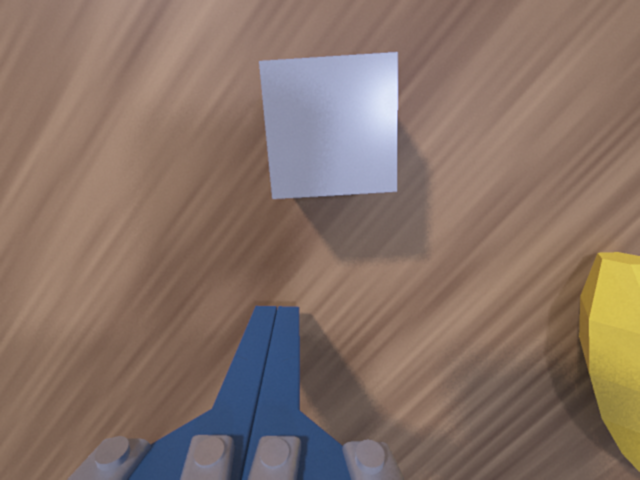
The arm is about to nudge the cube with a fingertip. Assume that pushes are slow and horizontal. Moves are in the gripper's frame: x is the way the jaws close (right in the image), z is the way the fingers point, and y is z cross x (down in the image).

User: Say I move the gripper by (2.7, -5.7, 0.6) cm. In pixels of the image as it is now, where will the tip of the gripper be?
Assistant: (382, 121)

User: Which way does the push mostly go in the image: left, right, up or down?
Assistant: up

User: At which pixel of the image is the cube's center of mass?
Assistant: (329, 133)

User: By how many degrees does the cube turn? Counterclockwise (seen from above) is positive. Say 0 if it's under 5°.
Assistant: 35
